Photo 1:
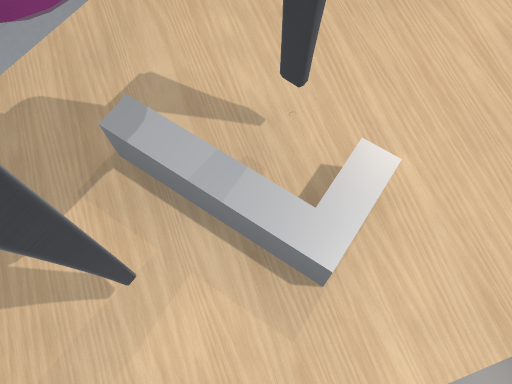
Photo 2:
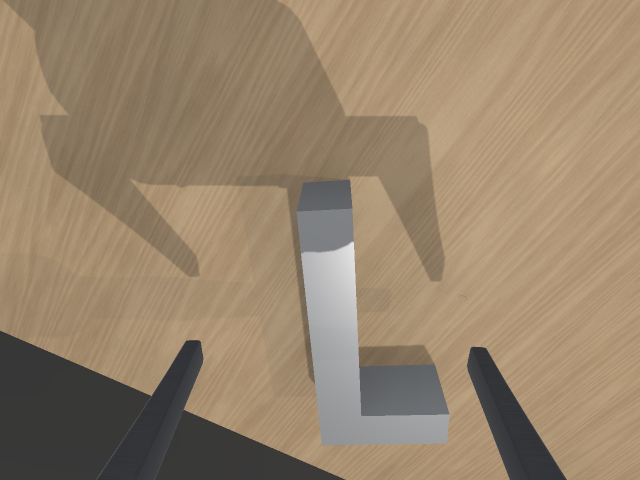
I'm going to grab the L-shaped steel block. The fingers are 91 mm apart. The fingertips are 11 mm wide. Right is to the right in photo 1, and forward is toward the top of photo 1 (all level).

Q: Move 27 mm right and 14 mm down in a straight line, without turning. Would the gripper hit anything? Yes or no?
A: No
